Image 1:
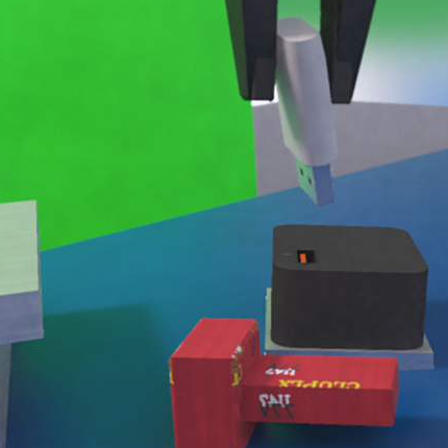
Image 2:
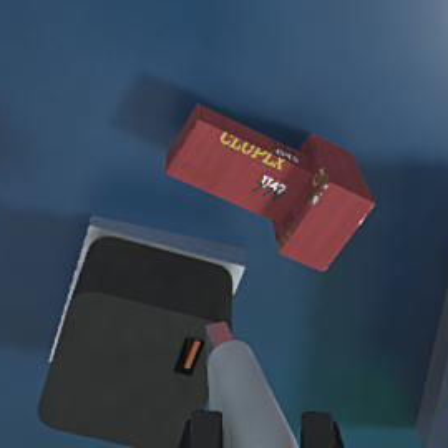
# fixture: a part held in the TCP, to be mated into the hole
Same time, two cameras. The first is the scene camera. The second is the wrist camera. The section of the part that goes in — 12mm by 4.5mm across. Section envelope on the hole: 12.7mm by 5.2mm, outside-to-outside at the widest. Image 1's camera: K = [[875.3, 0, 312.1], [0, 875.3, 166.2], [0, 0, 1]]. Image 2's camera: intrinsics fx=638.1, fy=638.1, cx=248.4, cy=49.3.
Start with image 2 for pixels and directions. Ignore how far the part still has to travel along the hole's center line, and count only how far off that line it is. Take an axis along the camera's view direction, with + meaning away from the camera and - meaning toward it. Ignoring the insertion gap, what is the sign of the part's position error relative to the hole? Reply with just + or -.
-
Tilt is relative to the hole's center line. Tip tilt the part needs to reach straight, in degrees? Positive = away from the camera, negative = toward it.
-15°
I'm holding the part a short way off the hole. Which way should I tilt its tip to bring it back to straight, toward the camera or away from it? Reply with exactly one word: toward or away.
toward
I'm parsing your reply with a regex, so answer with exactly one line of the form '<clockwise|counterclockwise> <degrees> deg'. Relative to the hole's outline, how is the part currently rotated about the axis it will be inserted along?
counterclockwise 19 deg
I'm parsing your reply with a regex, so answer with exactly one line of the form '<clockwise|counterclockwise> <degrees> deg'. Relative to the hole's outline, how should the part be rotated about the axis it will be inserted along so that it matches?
clockwise 19 deg
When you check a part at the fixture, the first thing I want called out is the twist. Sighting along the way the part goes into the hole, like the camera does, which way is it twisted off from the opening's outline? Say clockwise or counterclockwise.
counterclockwise
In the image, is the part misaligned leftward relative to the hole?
No
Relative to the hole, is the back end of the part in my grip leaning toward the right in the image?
Yes
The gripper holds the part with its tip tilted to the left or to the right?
The tip is tilted to the left.
